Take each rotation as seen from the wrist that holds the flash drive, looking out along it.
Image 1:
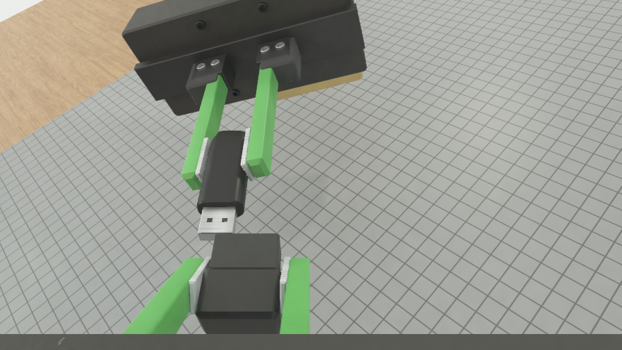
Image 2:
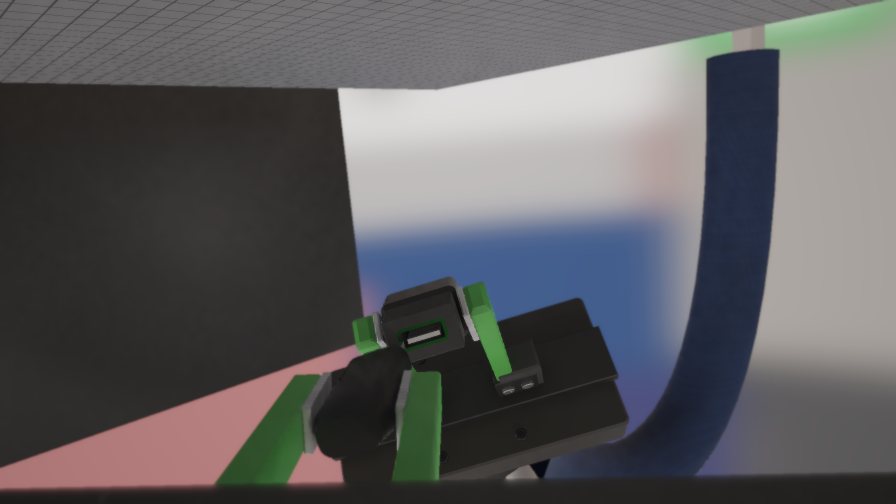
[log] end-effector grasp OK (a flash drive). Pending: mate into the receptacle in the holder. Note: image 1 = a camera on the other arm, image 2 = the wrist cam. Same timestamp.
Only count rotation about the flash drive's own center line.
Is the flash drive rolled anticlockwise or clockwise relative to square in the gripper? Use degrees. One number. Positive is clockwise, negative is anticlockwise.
-17
